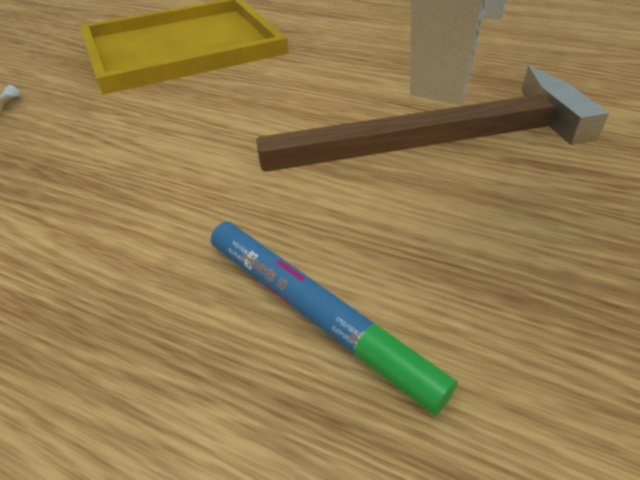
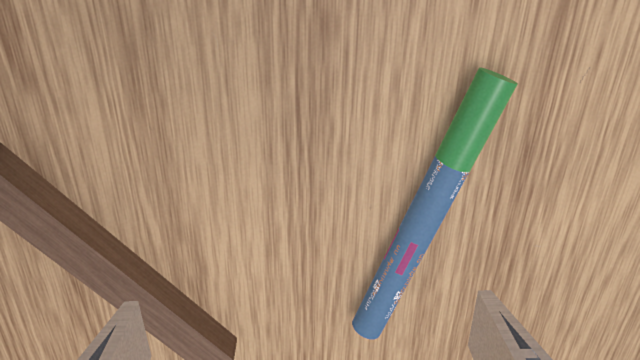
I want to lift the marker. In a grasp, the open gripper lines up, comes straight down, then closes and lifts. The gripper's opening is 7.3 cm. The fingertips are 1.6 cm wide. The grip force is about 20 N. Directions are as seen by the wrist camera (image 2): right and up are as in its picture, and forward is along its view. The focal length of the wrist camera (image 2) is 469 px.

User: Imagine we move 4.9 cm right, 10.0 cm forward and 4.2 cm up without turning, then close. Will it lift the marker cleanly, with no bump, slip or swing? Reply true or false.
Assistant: true

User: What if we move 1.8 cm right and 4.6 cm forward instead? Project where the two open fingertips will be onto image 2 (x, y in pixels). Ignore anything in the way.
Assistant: (256, 283) and (483, 276)

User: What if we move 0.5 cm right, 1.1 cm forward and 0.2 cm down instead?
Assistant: (183, 322) and (479, 312)

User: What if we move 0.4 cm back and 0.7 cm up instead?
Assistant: (137, 303) and (479, 292)

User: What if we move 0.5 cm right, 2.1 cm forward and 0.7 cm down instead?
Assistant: (194, 329) and (467, 320)
